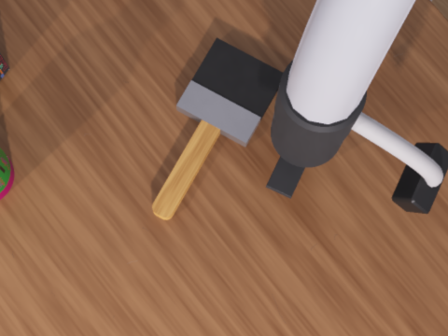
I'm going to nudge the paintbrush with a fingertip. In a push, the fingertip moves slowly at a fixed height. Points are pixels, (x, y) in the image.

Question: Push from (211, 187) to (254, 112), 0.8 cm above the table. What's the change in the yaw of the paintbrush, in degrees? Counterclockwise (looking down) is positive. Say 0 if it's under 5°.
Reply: 28

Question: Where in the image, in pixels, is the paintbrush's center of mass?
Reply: (216, 116)

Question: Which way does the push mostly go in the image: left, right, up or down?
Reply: up
